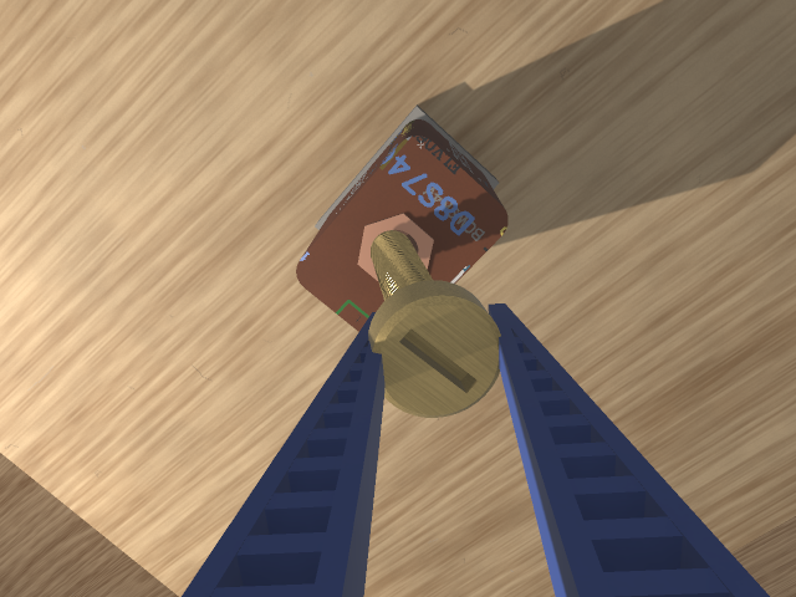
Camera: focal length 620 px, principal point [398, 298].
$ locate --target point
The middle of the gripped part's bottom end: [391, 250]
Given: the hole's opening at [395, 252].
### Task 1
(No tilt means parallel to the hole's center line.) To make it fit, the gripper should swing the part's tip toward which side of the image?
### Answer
Right
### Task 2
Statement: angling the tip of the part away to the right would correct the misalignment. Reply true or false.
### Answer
true
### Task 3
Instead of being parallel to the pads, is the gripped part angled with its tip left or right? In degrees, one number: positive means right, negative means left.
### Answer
-9
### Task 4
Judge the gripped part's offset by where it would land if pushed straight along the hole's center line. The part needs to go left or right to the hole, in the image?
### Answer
Right
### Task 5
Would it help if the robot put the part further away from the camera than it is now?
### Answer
Yes
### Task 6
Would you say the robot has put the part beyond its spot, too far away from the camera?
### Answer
No
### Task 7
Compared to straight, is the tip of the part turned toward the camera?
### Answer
No
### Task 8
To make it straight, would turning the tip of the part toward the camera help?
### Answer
Yes
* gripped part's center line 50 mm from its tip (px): [410, 295]
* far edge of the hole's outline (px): [391, 274]
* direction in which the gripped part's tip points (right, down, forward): [-0.12, -0.33, 0.93]
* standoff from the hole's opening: 2.2 mm
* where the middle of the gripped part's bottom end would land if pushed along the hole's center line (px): [391, 248]
